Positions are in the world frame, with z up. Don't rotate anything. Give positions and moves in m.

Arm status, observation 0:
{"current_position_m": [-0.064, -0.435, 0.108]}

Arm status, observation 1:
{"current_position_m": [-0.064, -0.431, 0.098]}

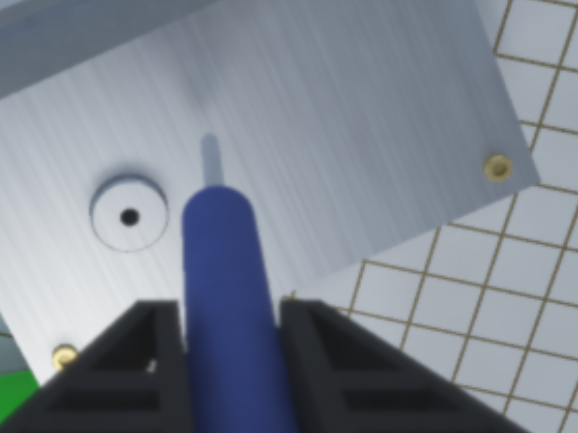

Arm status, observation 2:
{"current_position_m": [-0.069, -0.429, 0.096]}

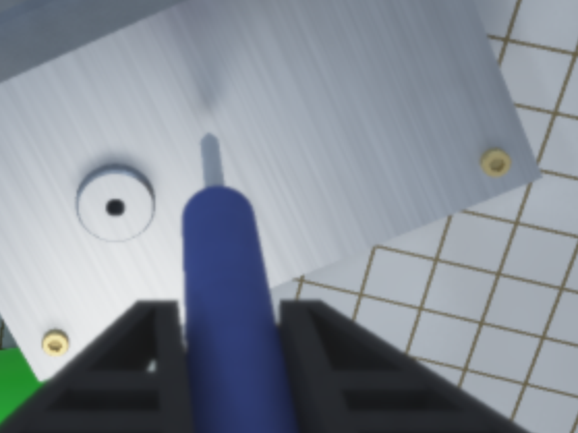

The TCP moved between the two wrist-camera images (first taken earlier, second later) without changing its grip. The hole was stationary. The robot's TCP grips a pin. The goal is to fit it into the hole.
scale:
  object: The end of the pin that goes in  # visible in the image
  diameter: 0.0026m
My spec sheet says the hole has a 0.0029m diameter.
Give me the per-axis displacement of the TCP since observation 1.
[-0.005, 0.002, -0.002]
